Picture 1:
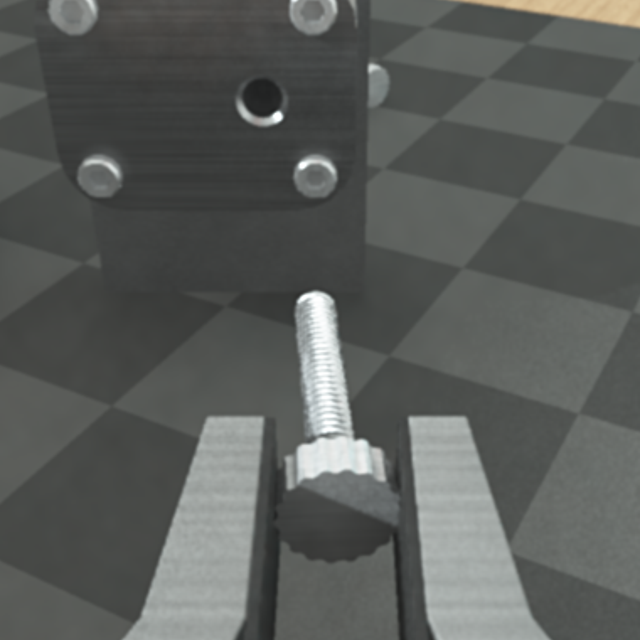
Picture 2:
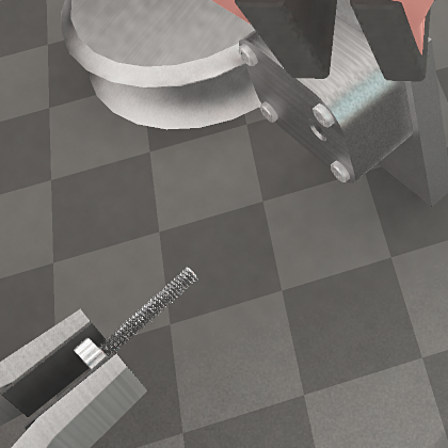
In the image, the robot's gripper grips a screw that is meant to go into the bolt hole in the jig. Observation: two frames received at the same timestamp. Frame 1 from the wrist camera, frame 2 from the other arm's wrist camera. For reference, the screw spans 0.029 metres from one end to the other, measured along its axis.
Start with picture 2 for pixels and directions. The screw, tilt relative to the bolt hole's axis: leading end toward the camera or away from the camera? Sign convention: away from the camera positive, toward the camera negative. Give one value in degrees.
+3.4
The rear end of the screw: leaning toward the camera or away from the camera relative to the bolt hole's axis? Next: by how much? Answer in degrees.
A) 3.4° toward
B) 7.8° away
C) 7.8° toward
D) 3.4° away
A
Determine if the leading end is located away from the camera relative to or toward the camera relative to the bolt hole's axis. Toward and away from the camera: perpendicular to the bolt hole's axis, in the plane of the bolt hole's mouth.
Toward
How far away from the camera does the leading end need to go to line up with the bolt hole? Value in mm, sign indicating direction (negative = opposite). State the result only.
+2
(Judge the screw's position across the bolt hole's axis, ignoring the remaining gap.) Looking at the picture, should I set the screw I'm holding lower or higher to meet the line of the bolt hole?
higher
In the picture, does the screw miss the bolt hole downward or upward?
It misses downward in the picture.
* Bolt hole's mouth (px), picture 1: [262, 100]
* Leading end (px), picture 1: [315, 308]
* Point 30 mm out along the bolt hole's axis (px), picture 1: [245, 205]
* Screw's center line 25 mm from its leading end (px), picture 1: [334, 480]
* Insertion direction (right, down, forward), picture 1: [0.00, -0.61, 0.79]
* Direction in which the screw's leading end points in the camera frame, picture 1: [-0.08, -0.59, 0.80]
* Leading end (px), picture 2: [192, 273]
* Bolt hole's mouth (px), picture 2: [317, 130]
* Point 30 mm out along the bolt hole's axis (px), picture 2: [220, 205]
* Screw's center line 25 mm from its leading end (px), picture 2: [104, 352]
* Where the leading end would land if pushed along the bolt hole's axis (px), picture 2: [339, 155]
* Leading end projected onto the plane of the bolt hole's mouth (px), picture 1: [321, 126]
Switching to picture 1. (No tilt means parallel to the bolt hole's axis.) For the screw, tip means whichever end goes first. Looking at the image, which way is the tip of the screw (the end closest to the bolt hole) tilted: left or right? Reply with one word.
left
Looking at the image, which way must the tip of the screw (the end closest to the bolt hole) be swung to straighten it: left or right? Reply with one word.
right
